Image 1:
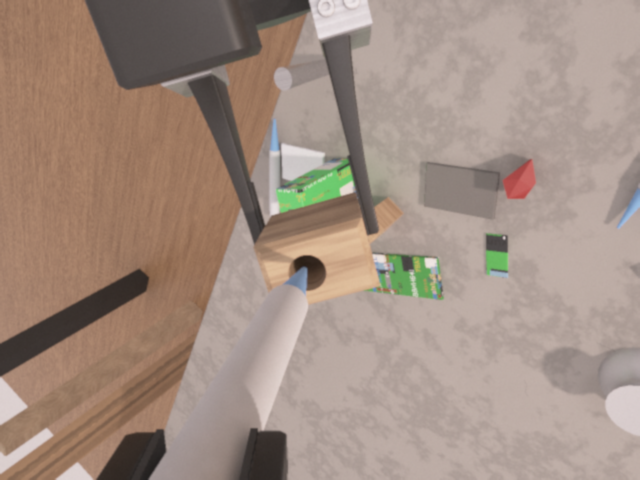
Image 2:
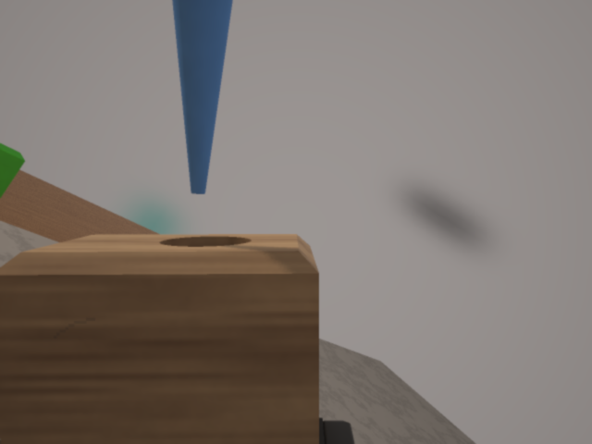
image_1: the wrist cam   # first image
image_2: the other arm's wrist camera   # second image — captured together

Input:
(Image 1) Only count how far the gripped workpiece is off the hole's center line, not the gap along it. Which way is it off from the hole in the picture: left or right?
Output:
Left
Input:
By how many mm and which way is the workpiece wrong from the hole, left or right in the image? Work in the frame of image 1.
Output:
1.1 mm left
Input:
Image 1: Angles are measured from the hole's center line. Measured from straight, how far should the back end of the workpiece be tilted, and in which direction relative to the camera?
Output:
2.1°, away from the camera
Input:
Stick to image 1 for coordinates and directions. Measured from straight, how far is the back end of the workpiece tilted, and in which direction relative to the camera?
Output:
2.1°, toward the camera
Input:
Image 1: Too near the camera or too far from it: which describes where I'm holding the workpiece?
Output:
Too near the camera.
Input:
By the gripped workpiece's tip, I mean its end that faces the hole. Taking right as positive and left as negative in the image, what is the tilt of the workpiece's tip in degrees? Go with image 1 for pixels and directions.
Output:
4.7°
